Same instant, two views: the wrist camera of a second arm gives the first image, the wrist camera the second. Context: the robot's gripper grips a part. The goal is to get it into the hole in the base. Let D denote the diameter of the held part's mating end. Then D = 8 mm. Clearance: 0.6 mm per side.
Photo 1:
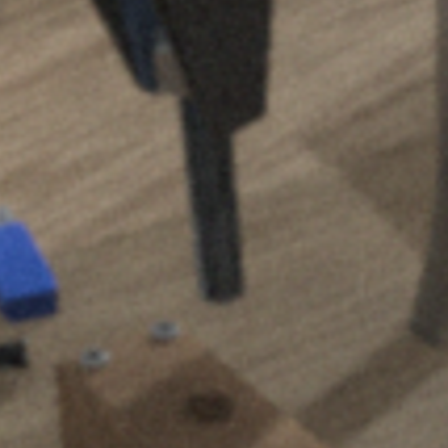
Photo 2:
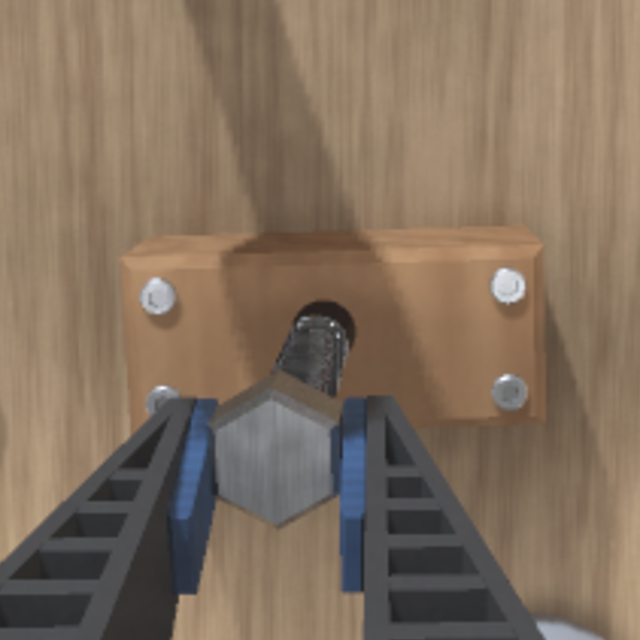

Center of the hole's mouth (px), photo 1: (208, 408)
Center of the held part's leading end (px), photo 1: (222, 293)
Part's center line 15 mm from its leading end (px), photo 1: (214, 210)
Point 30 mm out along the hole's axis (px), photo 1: (207, 258)
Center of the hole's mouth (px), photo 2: (323, 331)
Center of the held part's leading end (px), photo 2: (317, 344)
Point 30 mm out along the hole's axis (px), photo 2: (314, 377)
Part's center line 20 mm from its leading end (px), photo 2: (300, 391)
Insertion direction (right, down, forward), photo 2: [-0.02, -0.14, 0.99]
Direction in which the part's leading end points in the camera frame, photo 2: [0.04, -0.21, 0.98]
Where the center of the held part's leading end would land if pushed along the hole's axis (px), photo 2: (324, 313)
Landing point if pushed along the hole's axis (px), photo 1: (221, 404)
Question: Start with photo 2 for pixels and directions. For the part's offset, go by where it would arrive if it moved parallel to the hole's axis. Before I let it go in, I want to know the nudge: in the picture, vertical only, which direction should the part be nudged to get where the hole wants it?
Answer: Down
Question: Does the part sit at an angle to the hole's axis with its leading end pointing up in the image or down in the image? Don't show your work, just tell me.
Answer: Up
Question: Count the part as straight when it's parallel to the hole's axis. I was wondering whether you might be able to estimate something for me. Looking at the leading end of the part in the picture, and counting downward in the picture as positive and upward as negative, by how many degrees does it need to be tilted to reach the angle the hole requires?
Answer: +4°
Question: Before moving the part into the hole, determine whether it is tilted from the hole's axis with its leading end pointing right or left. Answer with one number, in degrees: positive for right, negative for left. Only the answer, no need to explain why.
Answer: +3
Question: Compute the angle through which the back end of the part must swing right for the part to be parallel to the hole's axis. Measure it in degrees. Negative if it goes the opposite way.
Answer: +3
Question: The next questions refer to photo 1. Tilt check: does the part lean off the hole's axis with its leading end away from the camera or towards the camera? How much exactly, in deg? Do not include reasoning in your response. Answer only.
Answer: 1° towards
